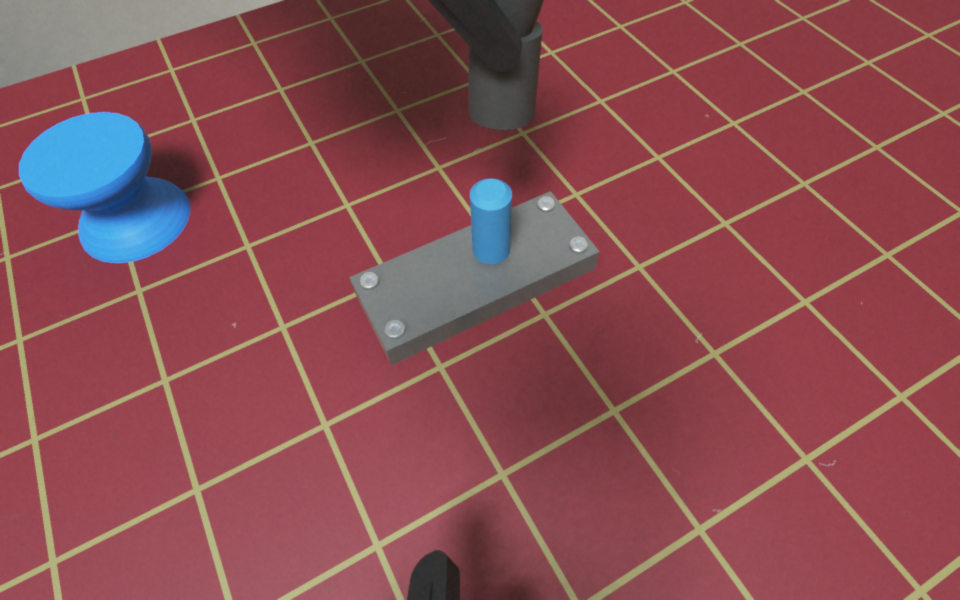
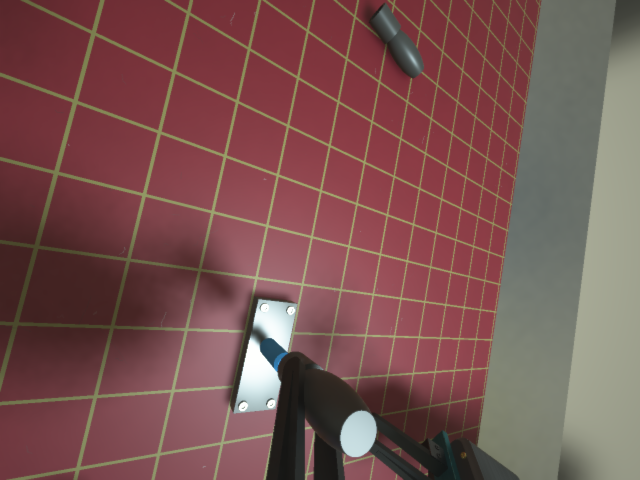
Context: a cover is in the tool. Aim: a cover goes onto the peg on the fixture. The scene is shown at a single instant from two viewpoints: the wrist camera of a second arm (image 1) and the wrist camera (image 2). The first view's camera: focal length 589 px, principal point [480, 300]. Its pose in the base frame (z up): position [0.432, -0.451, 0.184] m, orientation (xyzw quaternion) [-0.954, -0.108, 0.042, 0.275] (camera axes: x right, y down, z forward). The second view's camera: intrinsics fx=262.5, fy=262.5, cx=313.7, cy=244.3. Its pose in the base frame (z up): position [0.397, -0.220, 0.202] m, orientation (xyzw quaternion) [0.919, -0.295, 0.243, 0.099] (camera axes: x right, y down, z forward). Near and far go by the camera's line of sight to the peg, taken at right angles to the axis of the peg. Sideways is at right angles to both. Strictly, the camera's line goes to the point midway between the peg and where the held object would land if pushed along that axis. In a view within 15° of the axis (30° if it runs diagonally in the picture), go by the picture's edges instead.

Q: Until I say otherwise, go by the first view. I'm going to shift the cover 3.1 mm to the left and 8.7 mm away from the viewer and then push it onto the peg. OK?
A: Not yet. That move goes the wrong way. Swing the cover's back end 11° toward the viewer, pivoting on its leading end. Shift the cover 3.1 mm to the left and 8.7 mm toward the viewer. Then slide it straight on.
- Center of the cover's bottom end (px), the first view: [501, 113]
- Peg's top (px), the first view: [490, 189]
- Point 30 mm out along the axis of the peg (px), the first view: [490, 112]
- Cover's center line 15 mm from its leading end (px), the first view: [504, 61]
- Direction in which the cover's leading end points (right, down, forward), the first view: [-0.02, 0.69, 0.73]
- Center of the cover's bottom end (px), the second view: [293, 368]
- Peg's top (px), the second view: [284, 364]
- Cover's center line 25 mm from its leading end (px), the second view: [310, 385]
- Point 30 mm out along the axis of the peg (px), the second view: [306, 387]
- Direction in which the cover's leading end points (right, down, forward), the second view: [-0.39, 0.12, 0.91]
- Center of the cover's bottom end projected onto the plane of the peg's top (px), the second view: [278, 353]
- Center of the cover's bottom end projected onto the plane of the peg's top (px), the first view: [500, 169]
